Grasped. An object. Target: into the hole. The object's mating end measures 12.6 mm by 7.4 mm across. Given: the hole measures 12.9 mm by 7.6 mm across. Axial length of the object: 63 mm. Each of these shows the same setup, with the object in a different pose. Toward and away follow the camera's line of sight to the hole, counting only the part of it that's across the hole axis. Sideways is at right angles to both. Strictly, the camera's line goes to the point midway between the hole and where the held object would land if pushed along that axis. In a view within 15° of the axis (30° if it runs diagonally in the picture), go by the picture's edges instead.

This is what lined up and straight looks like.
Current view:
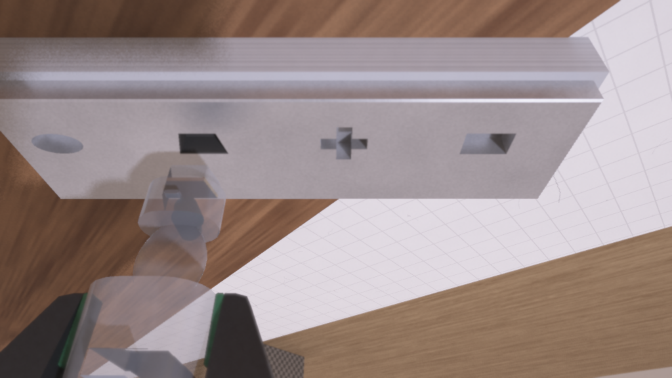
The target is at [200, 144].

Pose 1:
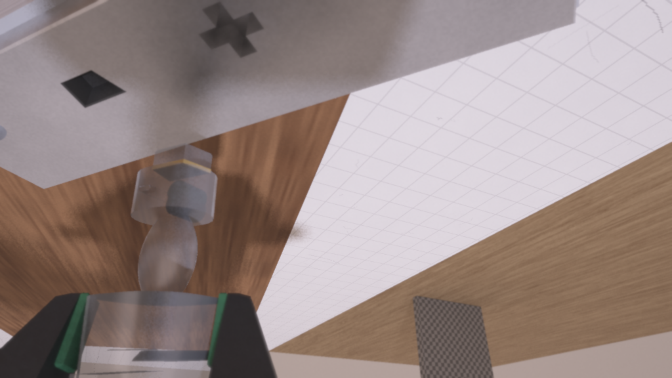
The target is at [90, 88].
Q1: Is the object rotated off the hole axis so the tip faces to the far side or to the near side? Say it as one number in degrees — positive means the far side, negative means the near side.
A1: -8.9
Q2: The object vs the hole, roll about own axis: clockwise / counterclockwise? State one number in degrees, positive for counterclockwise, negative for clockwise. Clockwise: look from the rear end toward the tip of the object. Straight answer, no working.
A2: 0.2
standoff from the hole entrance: 0.0108 m

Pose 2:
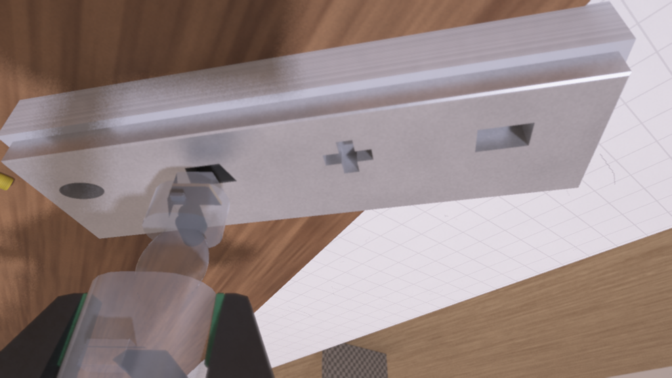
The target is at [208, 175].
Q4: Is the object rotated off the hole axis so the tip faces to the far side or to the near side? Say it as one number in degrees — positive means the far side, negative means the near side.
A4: 4.4
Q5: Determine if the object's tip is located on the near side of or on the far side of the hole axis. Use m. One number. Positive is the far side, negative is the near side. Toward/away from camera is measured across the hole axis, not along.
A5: -0.0028
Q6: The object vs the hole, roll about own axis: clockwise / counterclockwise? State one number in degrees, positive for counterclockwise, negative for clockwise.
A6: -10.9
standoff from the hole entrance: 0.0046 m

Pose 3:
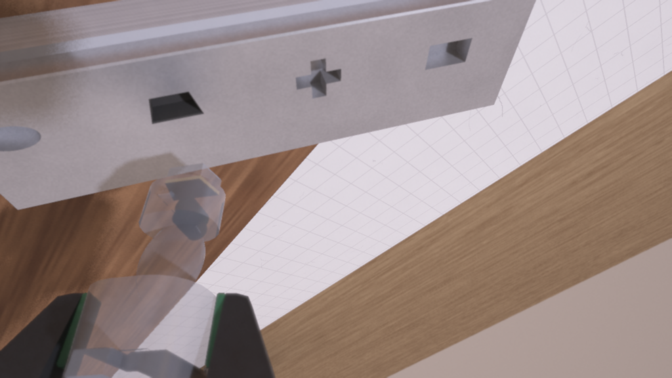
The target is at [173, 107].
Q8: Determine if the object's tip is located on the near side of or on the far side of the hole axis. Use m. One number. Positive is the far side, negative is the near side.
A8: 0.0095
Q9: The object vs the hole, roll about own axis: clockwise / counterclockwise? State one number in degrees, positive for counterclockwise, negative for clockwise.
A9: 11.8
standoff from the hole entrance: 0.0153 m

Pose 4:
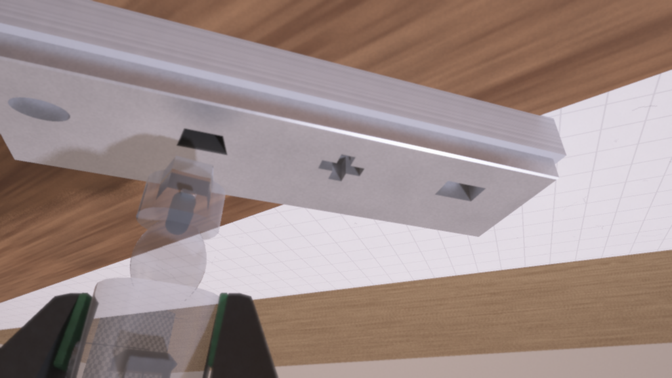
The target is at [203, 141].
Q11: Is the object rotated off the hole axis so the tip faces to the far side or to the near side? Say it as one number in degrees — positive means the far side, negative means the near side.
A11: 0.0
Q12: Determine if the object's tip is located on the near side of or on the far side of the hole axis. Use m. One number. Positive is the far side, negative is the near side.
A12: -0.0010
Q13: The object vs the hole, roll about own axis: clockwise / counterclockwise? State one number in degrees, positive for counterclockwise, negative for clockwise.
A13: -8.5
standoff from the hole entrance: 0.0097 m
